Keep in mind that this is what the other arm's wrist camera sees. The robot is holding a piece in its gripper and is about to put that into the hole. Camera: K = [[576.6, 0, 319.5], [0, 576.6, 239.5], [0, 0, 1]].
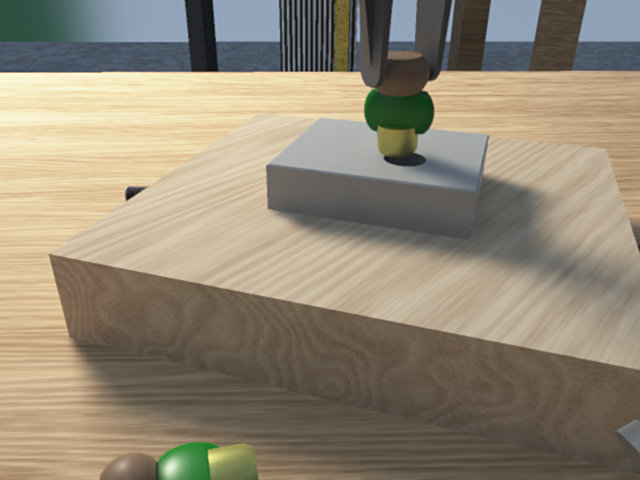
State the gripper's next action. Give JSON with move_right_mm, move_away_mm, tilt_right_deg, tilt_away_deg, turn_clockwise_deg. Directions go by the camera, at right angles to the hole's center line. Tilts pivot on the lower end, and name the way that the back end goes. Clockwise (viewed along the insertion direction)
{"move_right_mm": 3.3, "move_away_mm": -4.0, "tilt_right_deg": 2, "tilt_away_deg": 1, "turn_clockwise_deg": 0}
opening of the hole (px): [404, 158]
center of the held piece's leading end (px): [396, 151]
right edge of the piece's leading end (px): [414, 151]
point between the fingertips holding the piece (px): [399, 83]
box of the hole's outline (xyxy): [383, 151, 426, 166]
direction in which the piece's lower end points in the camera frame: [0.03, 0.87, 0.49]
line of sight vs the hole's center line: 69.7 deg
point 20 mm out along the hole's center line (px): [409, 107]
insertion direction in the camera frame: [-0.01, 0.88, 0.48]
